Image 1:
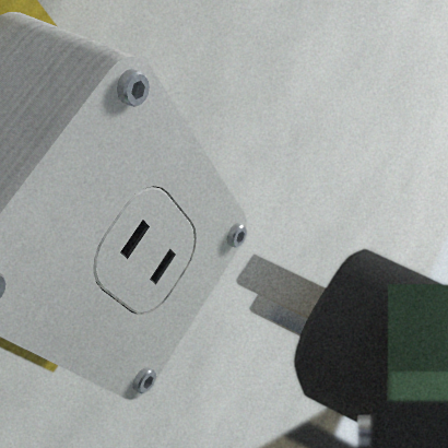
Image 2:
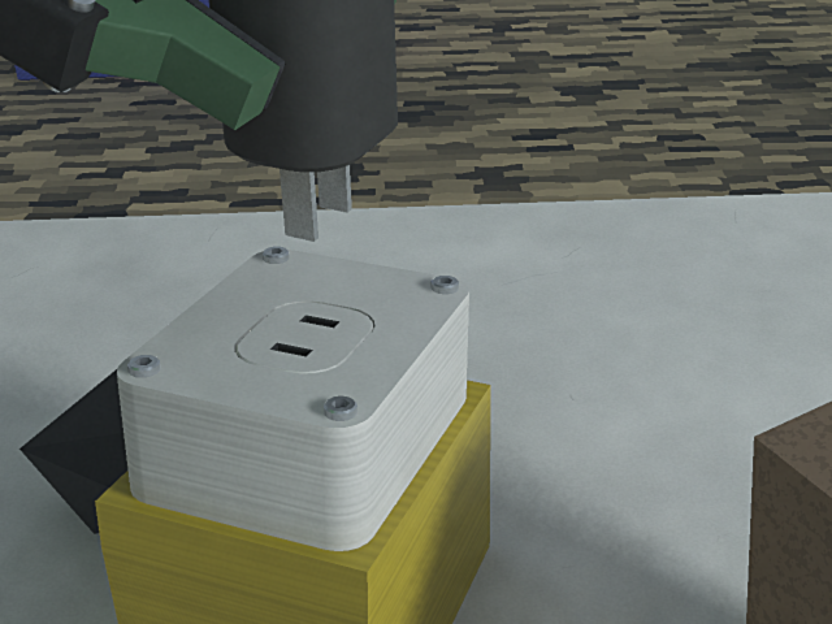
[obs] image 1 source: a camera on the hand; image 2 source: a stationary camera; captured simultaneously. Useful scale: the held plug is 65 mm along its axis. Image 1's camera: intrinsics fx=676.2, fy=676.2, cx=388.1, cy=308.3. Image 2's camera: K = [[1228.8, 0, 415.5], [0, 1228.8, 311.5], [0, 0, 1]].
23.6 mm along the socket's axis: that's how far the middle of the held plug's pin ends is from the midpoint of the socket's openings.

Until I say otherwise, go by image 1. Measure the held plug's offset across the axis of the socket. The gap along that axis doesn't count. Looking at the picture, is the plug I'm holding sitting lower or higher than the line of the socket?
higher
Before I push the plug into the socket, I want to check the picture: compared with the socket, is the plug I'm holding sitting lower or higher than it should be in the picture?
higher
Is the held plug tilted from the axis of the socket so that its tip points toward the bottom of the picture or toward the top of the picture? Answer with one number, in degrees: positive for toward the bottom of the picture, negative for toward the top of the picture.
-1.0
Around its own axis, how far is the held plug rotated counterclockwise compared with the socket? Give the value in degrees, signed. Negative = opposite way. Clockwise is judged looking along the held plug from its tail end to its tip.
-5.0
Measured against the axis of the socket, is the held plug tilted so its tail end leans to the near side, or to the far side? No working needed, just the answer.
far side
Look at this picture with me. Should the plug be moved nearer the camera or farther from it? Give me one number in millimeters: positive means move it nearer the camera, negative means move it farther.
-1 mm
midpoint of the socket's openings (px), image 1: (149, 253)
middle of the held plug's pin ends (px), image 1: (250, 283)
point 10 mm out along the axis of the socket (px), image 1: (189, 272)
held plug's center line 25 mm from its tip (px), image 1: (365, 338)
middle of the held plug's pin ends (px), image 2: (319, 223)
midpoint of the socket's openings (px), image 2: (305, 335)
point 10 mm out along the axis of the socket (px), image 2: (304, 289)
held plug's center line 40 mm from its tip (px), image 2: (304, 16)
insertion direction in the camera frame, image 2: [-0.01, 0.89, 0.46]
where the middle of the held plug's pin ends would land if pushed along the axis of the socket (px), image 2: (322, 334)
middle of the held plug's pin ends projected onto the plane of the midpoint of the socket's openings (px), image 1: (153, 238)
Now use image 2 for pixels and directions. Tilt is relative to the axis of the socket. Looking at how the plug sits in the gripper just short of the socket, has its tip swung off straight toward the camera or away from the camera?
Its tip has swung 4.5° away from the camera.
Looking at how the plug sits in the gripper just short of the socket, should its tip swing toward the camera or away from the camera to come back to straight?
Its tip should swing 4.5° toward the camera.
